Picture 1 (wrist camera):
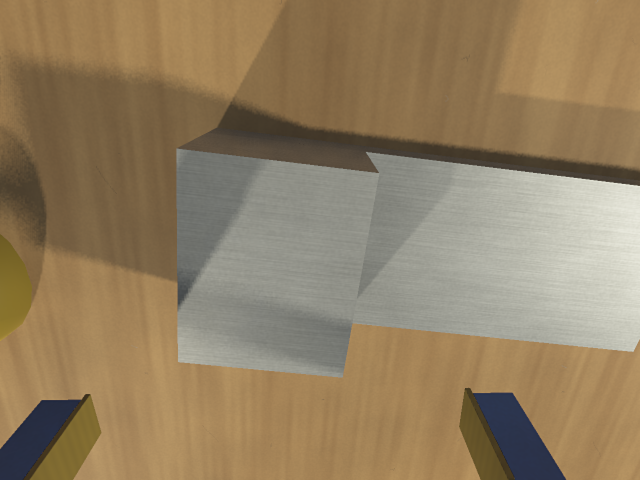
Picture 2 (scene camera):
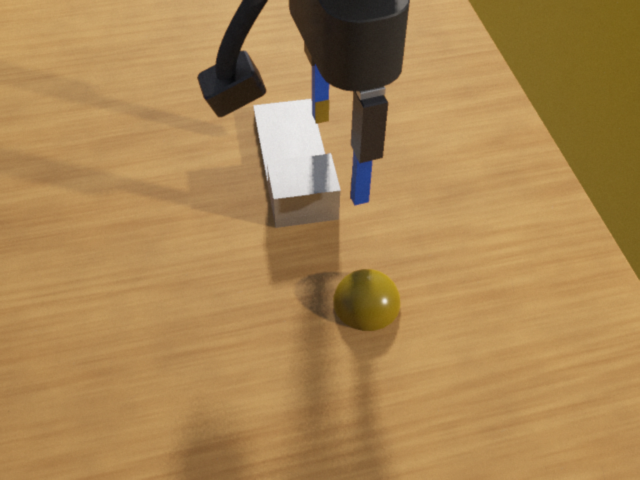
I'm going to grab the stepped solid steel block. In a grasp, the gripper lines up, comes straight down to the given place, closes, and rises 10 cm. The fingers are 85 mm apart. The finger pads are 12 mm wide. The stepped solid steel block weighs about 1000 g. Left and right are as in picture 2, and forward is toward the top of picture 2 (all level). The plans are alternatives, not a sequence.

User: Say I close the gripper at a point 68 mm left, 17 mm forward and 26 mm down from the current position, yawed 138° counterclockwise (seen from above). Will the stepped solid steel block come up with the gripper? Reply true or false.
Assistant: false

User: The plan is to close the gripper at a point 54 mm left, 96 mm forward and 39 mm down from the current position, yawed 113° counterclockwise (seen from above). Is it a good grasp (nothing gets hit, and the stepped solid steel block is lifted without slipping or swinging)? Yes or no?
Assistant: No

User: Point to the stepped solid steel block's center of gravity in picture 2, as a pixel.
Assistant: (297, 170)

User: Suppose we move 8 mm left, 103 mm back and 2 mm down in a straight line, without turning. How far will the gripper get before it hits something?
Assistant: All the way

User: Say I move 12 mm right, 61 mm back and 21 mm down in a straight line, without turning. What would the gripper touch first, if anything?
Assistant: The stepped solid steel block
